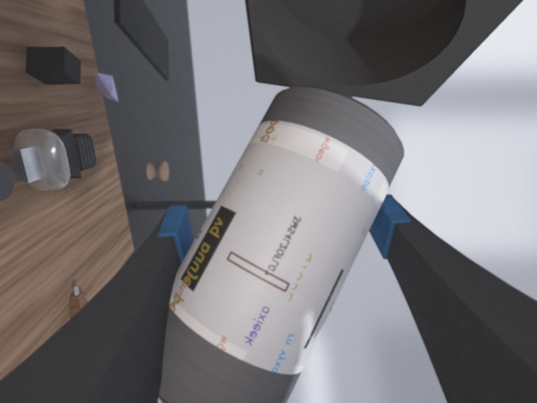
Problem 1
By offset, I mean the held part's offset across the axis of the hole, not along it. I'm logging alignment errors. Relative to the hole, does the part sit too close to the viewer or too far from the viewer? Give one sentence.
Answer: It sits too far from the viewer.
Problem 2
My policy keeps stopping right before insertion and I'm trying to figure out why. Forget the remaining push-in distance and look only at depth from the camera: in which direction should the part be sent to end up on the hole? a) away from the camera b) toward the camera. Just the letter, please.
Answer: b
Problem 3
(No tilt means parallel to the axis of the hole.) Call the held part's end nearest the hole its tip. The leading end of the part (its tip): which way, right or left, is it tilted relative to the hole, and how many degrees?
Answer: Right, 18°
